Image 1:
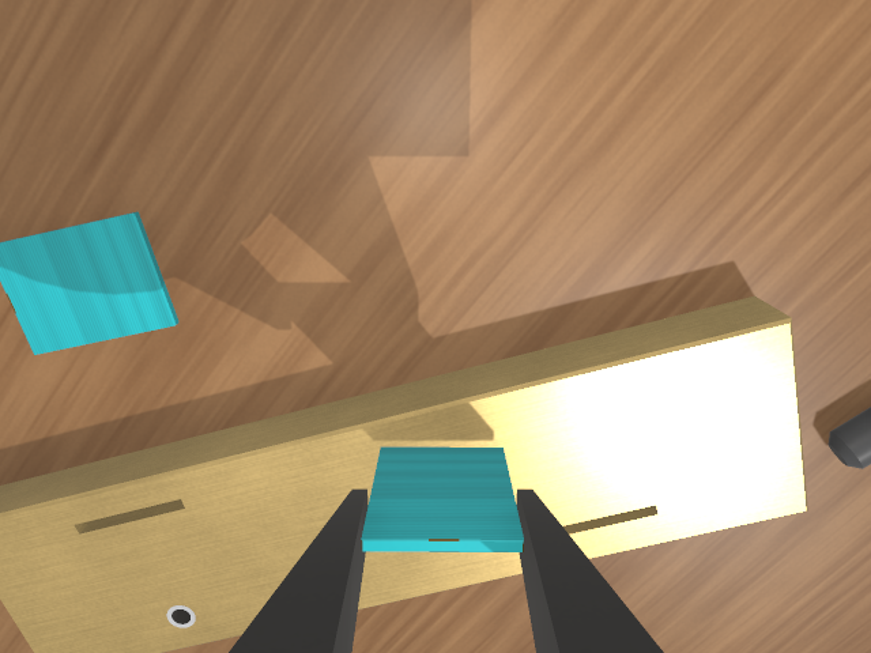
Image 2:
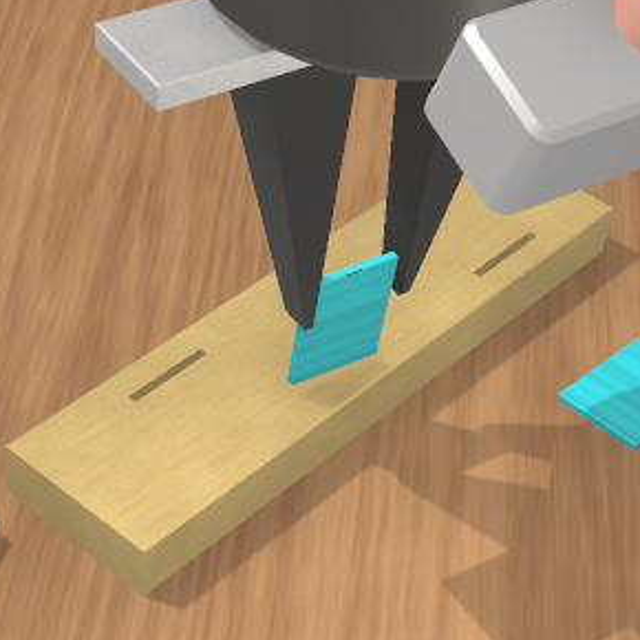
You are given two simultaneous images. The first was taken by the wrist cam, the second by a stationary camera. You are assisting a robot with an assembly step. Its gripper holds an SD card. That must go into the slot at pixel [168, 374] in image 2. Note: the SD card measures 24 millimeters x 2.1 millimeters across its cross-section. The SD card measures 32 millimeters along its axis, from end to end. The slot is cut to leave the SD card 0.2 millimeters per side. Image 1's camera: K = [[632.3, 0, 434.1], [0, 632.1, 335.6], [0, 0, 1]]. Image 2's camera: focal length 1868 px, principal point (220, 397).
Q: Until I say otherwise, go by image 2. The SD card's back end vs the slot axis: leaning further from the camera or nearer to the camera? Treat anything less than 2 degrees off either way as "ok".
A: Nearer

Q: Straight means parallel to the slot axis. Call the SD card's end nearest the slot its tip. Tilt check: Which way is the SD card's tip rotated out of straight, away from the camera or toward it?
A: The tip is rotated 4° away from the camera.

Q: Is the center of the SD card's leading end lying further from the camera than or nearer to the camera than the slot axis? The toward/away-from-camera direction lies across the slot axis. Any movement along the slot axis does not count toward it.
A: Further

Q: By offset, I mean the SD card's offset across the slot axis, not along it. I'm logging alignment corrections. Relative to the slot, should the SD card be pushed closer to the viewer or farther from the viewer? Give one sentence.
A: It should be pushed closer to the viewer.

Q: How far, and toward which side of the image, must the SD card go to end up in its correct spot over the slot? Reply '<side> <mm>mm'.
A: left 38.3mm

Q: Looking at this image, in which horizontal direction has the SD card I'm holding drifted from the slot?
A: To the right.

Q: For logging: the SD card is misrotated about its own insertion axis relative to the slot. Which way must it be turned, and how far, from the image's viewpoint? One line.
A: counterclockwise 15 degrees

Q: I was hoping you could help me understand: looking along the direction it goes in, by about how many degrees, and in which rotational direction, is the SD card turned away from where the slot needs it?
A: 15° clockwise
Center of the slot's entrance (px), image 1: (599, 522)
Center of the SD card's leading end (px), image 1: (441, 451)
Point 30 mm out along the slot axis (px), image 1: (643, 633)
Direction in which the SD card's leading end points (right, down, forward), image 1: [0.01, -0.26, 0.97]
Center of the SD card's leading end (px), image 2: (332, 367)
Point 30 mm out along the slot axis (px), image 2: (172, 276)
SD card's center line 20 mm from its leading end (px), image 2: (344, 307)
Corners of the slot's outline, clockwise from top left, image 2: (128, 396), (200, 348), (207, 353), (135, 401)
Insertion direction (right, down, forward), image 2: [-0.05, 0.72, 0.69]
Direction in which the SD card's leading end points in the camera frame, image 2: [-0.10, 0.67, 0.73]
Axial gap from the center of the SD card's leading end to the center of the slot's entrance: 3.2 mm
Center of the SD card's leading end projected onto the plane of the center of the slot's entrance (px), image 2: (330, 377)
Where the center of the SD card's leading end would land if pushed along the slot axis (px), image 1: (441, 443)
